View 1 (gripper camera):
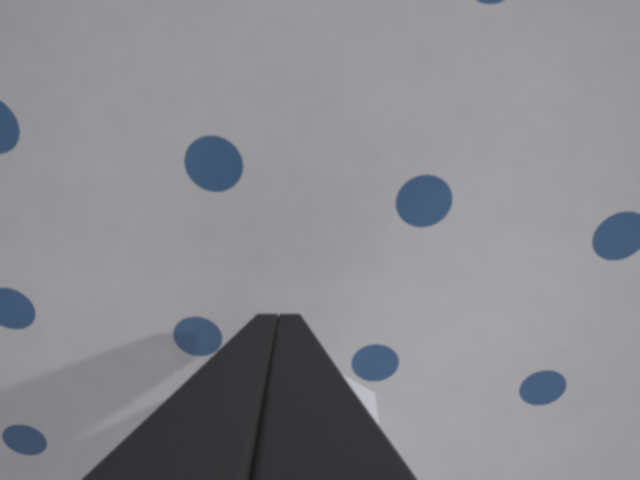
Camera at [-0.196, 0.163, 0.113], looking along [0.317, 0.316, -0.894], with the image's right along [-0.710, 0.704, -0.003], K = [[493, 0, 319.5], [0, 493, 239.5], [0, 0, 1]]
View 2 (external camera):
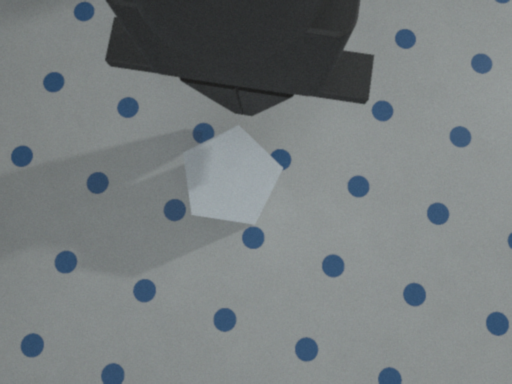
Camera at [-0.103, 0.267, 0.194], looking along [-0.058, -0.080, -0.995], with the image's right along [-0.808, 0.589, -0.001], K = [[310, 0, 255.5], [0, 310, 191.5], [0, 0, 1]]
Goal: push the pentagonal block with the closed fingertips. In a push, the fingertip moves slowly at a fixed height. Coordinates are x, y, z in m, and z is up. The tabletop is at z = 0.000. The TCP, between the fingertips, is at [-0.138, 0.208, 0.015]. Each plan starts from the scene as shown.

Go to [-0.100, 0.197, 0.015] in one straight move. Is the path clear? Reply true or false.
true

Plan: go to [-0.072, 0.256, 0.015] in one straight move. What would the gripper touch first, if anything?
The pentagonal block

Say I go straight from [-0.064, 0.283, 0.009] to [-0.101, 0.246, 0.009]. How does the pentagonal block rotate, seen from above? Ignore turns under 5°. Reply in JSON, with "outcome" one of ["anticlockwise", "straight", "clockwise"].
{"outcome": "straight"}

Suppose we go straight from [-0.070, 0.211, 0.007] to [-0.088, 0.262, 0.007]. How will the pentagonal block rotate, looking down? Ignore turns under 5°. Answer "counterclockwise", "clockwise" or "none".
counterclockwise

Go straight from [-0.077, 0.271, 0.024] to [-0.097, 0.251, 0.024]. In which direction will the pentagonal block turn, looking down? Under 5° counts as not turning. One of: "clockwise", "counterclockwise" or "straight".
straight

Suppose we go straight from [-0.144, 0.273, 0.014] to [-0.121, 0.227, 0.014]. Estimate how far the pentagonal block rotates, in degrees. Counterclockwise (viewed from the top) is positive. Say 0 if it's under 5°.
51

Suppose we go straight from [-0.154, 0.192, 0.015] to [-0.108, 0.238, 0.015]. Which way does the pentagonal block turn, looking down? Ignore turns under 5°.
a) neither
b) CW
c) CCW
a

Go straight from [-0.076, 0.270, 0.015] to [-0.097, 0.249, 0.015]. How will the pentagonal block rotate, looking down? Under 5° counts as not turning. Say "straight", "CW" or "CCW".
straight

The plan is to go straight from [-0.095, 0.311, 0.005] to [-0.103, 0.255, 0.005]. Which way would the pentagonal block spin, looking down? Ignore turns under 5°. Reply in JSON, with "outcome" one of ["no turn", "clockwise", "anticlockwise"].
{"outcome": "no turn"}

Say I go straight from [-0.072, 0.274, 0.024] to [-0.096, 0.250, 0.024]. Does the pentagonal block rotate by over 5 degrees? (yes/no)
no
